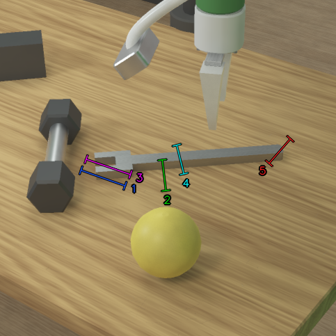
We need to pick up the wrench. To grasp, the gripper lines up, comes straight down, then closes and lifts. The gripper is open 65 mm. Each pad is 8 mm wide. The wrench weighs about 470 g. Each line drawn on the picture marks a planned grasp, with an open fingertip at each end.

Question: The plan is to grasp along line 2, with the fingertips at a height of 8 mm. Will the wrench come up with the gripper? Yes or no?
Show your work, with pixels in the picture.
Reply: Open fingertips: [162, 159] and [165, 190]
Way in: a finger hits the wrench at [159, 158].
Answer: No
